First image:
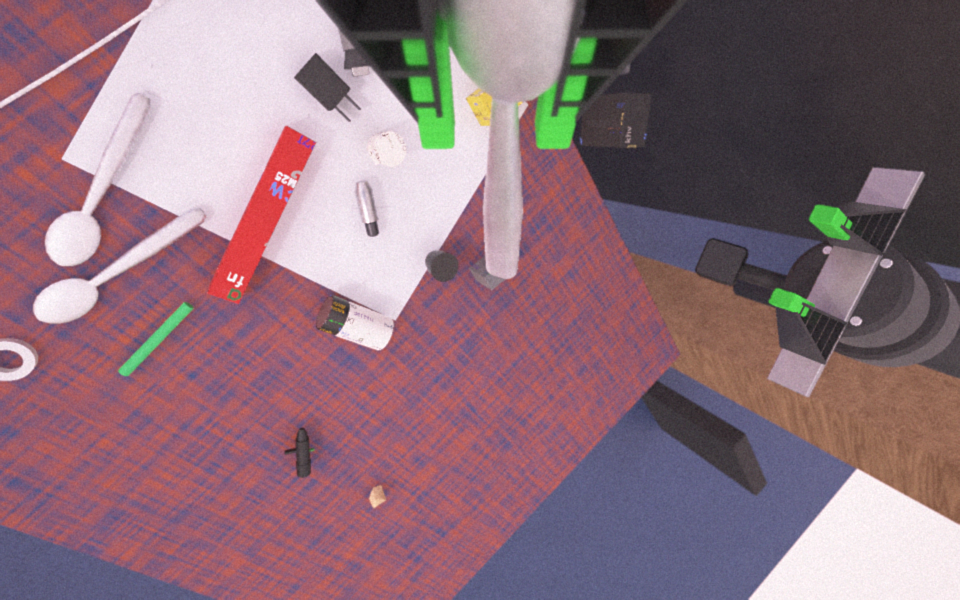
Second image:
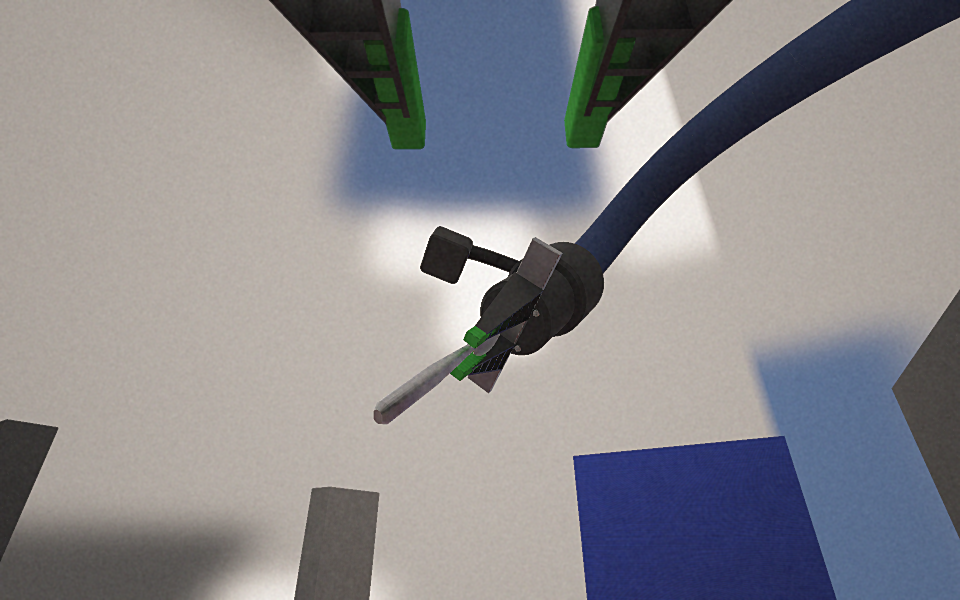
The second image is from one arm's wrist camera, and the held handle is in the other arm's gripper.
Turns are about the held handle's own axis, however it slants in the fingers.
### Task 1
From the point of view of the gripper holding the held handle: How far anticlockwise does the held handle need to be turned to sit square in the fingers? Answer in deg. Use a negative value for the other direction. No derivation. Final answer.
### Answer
19
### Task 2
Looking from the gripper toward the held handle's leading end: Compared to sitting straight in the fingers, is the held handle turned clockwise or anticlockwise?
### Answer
clockwise
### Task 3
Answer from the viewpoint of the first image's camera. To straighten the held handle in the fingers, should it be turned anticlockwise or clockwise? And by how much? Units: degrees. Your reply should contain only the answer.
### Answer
19° anticlockwise
